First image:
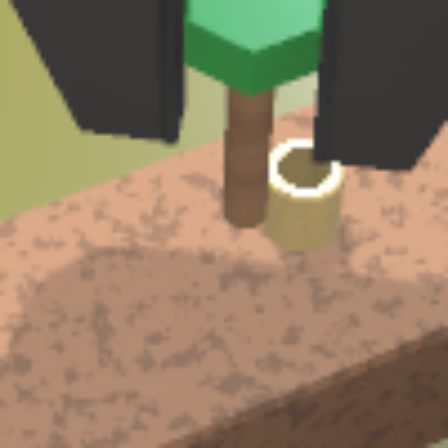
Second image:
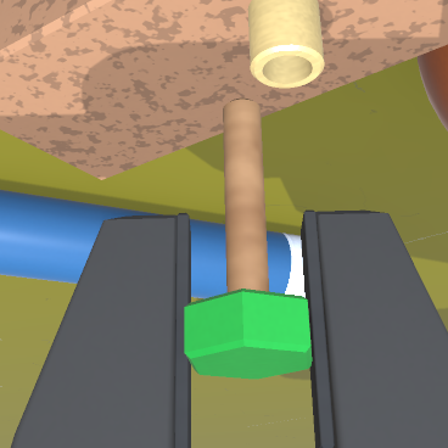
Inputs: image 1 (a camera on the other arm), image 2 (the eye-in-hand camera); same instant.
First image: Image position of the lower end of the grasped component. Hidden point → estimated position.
(244, 214)
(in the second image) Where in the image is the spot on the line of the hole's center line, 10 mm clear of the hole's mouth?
(293, 153)
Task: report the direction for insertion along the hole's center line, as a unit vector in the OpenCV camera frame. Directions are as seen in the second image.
[-0.03, -0.87, 0.49]
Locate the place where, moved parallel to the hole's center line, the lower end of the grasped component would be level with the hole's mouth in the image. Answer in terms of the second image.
(241, 104)
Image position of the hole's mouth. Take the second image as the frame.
(287, 69)
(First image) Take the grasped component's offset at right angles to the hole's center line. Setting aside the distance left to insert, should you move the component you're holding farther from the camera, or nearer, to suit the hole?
Farther
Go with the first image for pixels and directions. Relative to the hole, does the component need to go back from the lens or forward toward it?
Back from the lens, 6.3 mm.
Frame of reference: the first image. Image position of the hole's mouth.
(304, 167)
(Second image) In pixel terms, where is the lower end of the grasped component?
(241, 106)
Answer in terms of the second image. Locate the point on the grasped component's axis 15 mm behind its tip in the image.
(245, 229)
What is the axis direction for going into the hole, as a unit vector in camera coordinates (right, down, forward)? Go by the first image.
[0.00, 0.62, 0.78]
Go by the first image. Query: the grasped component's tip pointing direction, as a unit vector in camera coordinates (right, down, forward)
[0.00, 0.62, 0.78]
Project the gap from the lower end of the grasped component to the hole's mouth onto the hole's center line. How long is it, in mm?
0.2 mm
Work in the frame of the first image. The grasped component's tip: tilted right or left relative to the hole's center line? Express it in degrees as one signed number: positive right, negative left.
0
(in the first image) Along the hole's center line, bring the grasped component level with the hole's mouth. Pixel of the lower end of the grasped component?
(244, 215)
